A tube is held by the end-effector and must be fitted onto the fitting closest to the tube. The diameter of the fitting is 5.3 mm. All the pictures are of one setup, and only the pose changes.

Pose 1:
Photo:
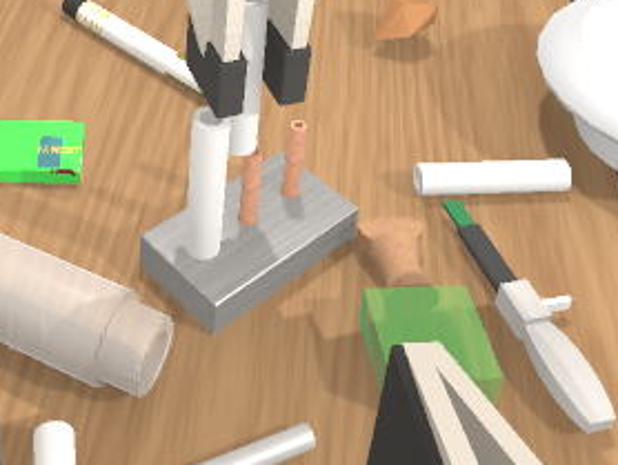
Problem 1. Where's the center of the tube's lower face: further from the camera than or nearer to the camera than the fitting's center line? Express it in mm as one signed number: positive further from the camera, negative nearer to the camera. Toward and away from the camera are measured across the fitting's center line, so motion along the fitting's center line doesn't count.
-2.1

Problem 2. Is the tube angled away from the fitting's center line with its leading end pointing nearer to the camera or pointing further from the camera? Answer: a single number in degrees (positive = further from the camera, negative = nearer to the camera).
-4
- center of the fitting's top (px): (254, 151)

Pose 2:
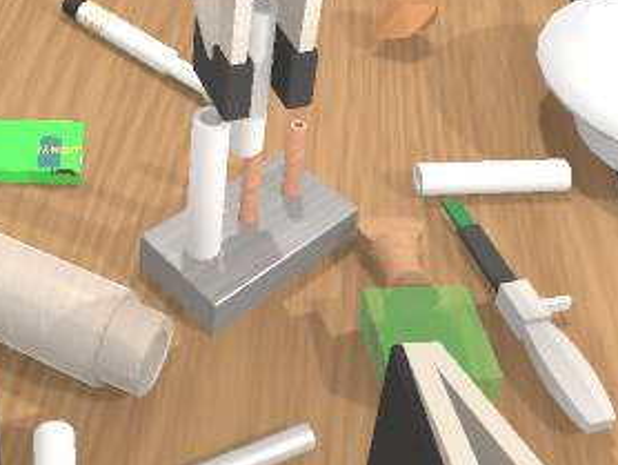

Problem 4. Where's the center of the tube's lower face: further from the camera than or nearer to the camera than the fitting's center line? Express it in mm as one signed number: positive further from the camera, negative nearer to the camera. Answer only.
-0.8

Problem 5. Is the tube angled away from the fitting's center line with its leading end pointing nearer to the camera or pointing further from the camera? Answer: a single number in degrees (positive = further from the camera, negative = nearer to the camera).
0
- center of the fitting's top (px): (254, 151)

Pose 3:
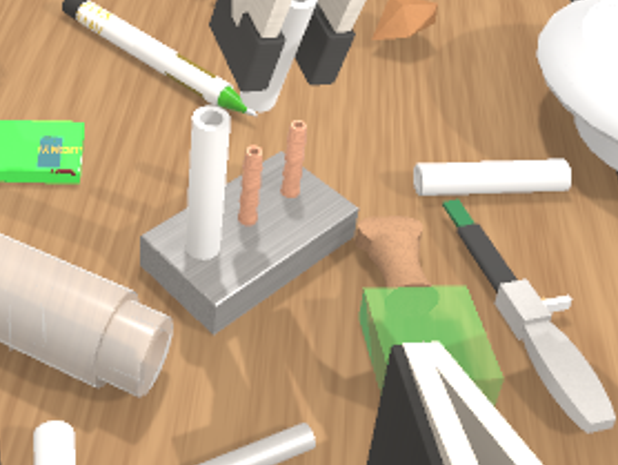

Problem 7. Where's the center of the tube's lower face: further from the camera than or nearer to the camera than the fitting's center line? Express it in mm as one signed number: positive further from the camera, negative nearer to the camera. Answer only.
1.1

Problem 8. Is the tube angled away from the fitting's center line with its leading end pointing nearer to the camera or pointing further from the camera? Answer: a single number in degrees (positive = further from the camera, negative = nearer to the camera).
18
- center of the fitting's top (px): (254, 151)

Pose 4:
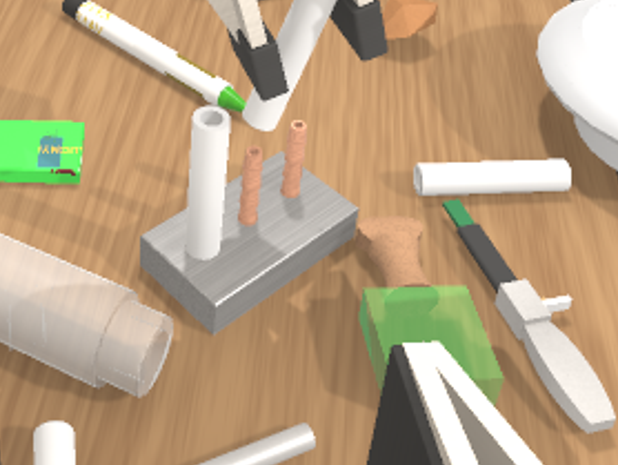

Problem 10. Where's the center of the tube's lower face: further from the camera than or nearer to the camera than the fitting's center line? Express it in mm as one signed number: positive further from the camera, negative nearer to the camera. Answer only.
1.7

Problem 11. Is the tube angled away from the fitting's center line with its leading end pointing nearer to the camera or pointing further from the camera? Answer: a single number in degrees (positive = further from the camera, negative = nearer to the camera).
-7
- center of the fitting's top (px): (254, 151)
